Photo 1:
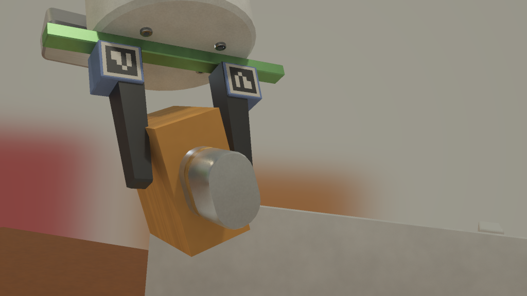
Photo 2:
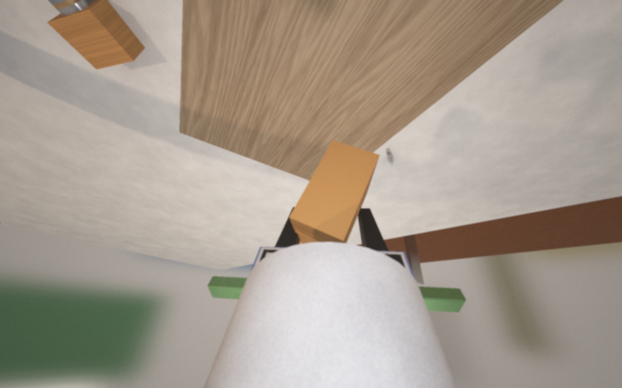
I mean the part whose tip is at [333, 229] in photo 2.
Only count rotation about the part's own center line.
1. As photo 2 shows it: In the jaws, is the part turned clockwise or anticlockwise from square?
clockwise
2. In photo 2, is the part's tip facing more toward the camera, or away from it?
away
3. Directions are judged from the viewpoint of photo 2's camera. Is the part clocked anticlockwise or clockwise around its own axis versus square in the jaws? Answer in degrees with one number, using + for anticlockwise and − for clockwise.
-23
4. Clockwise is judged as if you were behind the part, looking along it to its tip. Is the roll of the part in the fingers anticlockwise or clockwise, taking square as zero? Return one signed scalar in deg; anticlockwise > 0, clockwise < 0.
-23
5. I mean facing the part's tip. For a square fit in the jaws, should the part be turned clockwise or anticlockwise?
clockwise
